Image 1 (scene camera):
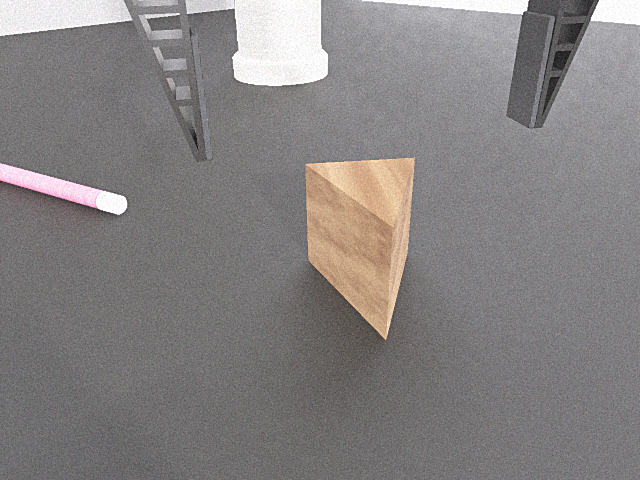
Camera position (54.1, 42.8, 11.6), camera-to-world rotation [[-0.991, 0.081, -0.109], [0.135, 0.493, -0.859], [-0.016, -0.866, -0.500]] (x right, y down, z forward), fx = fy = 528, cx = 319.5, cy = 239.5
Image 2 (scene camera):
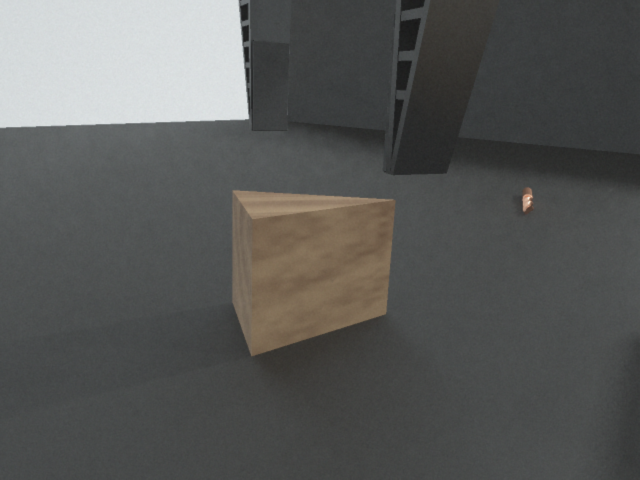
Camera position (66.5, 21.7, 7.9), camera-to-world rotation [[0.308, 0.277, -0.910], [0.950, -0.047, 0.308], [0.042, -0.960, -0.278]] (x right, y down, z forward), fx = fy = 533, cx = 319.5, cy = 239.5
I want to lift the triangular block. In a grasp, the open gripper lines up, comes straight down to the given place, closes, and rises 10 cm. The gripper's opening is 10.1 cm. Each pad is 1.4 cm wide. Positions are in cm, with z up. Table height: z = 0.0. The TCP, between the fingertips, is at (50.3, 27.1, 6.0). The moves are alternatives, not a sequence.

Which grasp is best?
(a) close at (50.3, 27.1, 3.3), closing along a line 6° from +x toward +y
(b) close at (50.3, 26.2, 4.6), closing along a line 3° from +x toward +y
(a)
